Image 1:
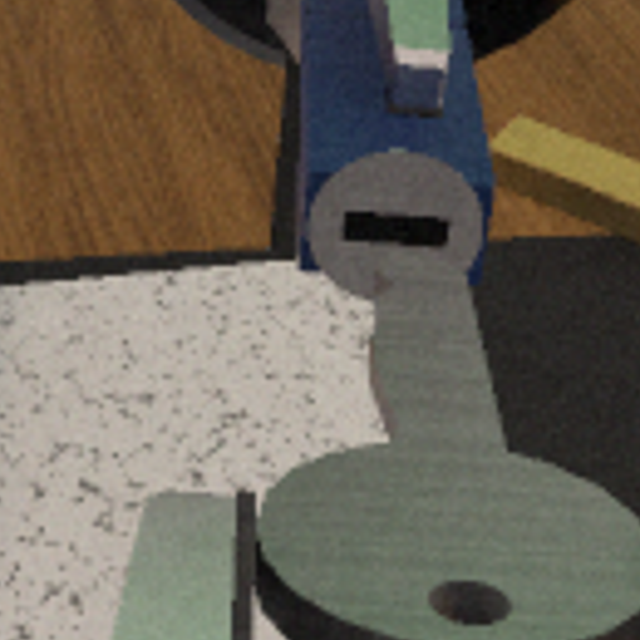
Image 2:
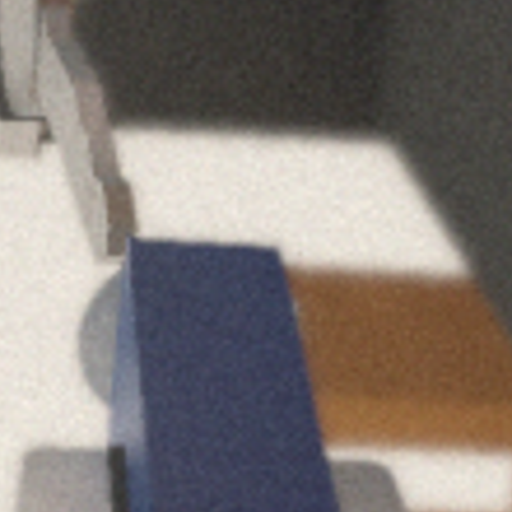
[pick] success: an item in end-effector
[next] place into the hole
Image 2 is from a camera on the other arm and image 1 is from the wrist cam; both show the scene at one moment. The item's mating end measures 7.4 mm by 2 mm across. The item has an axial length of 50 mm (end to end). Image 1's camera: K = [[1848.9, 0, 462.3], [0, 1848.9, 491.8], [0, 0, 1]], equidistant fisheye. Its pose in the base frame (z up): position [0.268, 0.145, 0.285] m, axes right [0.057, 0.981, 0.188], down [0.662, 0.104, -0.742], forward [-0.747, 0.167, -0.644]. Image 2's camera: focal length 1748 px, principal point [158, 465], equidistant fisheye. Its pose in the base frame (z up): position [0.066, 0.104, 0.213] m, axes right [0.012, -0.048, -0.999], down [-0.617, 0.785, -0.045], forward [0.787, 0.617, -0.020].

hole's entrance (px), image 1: [395, 229]
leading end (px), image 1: [407, 265]
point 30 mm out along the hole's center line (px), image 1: [415, 464]
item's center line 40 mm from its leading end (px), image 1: [455, 565]
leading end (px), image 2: [122, 240]
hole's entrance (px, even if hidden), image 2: [190, 343]
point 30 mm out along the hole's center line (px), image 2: [159, 112]
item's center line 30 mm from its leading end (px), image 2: [51, 42]
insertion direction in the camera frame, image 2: [0.06, 0.62, -0.78]
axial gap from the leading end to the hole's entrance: 11.4 mm
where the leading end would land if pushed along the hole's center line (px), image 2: [130, 340]
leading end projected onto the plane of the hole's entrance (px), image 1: [400, 188]
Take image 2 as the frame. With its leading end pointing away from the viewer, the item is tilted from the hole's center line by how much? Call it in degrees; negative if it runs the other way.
2
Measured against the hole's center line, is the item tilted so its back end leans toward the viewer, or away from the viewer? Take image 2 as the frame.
toward
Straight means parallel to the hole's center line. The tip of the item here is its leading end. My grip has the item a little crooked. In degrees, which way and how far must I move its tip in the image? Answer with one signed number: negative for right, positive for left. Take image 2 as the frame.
8°
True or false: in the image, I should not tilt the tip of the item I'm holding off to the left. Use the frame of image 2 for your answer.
False
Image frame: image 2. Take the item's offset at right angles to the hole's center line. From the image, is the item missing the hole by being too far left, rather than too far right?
Yes
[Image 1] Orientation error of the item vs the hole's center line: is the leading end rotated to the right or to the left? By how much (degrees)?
left, 1°
